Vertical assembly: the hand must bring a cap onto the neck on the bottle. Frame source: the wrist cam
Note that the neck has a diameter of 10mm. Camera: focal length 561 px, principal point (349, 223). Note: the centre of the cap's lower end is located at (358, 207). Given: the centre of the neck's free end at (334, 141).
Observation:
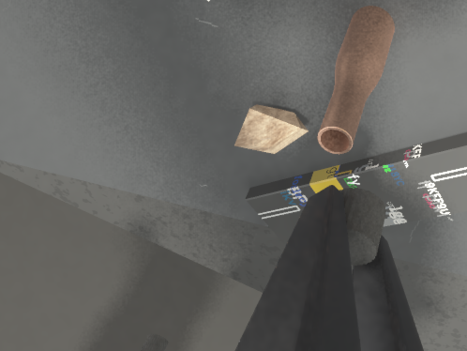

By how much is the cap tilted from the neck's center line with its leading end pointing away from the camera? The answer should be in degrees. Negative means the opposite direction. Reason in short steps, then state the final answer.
Leading end at (358, 207)
10 mm back along its center line: (350, 234)
If it were straight, that would be at (351, 234)
The difference has a component of 0.0 px away from the camera
At about 2.26 px/mm, that's 0.0 / 2.26 = 0.0 mm
Its back end leans asin(0.0 / 10) = 0° that way
=> 0
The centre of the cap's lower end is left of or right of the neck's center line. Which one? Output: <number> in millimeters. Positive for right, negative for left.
11.5
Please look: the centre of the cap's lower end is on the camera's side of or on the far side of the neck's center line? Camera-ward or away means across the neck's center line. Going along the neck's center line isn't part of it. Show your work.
Leading end at (358, 207), neck at (334, 141)
Gap along the axis ≈ 10.3 mm
Pushed straight on, it lands at (365, 181)
Its miss has a component of 30.2 px away from the camera
Scale that way ≈ 2.48 px/mm
Offset = 30.2 / 2.48 = 12.2 mm
=> Far side
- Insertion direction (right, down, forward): [0.20, -0.75, 0.62]
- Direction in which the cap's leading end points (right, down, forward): [0.21, -0.75, 0.62]
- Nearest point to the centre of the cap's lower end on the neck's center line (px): (326, 166)
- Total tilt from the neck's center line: 1°
